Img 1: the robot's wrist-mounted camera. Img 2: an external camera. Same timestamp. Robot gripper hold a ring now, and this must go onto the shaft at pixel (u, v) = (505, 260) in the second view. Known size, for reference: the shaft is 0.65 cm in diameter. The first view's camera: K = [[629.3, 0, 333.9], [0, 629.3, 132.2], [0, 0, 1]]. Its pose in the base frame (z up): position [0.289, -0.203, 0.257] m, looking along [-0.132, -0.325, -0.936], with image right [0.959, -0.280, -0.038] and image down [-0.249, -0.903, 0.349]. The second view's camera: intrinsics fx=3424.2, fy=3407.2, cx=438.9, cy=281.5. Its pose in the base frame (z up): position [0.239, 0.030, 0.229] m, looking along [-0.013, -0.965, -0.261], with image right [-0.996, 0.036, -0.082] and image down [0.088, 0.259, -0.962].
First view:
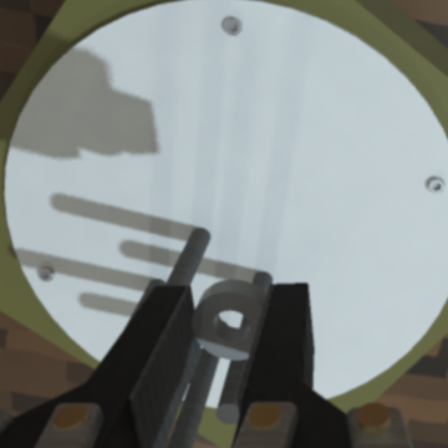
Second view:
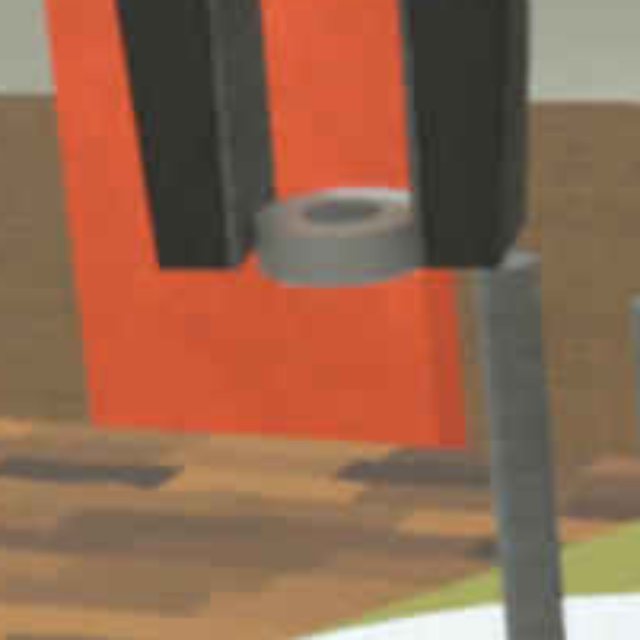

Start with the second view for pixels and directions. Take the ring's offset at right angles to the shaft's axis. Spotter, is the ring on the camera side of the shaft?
Yes
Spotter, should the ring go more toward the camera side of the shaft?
No
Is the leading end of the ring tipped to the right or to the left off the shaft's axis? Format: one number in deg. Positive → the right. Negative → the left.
-1
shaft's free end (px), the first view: [229, 414]
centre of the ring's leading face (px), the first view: [236, 312]
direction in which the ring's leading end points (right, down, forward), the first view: [0.07, -0.32, 0.94]
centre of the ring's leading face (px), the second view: [345, 262]
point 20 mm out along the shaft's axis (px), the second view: [490, 69]
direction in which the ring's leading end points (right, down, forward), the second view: [0.06, 0.95, 0.29]
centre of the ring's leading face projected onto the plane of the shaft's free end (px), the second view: [354, 367]
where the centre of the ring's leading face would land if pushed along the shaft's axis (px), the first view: [245, 284]
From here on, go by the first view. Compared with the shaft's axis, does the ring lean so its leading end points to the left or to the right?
right
